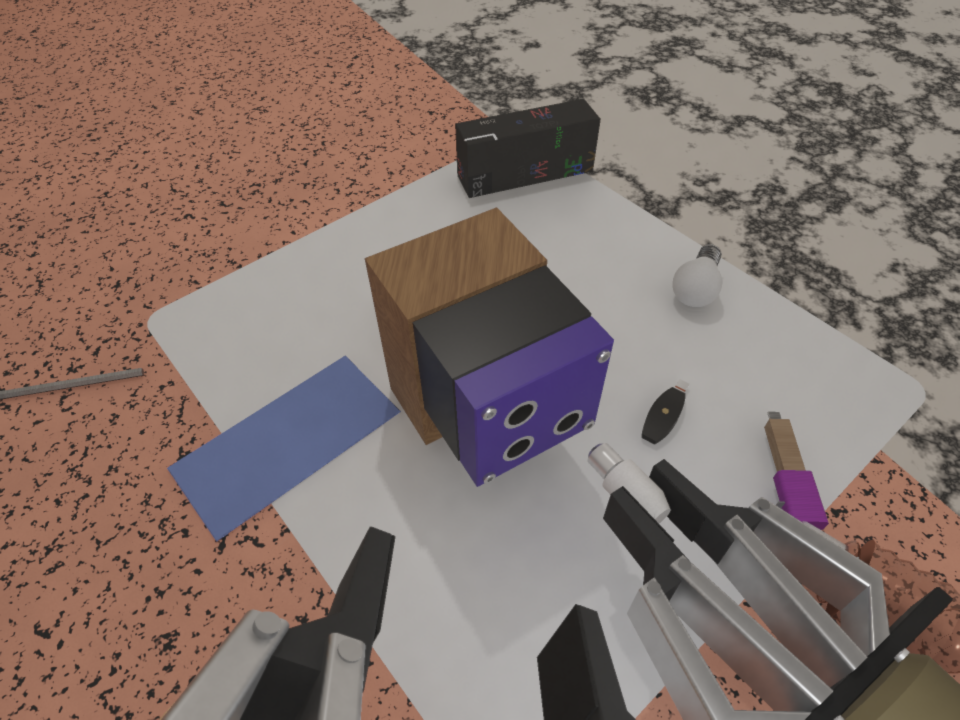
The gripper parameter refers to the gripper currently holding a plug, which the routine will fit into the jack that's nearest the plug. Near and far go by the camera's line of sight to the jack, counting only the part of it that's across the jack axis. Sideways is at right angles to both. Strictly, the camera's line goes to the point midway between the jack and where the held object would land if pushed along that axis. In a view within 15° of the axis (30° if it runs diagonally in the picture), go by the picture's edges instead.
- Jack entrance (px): (568, 422)
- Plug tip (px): (595, 450)
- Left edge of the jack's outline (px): (557, 430)
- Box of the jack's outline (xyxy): [556, 412, 579, 431]
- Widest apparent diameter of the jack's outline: 27 px
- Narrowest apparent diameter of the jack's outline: 11 px
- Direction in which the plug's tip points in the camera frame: [-0.57, -0.62, 0.54]
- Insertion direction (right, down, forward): [-0.51, -0.67, 0.54]
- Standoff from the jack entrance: 17.7 mm
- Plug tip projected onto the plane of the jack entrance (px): (571, 420)
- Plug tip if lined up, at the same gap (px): (591, 452)
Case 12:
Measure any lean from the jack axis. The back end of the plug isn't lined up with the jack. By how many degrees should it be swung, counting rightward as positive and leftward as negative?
-4°
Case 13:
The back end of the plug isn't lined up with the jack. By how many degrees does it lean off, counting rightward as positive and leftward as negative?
+4°
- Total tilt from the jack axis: 4 degrees
